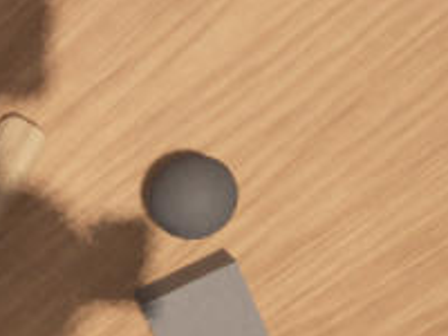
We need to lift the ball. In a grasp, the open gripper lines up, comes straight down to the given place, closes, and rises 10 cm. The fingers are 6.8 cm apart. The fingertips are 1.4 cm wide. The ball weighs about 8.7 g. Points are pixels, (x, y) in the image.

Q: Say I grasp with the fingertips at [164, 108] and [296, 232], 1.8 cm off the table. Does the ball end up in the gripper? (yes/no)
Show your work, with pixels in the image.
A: Way in: clear.
The fingers overlap it by 1.0 cm from their tips.
They meet a corner or a slope.
That's too steep for friction to hold.
Answer: no
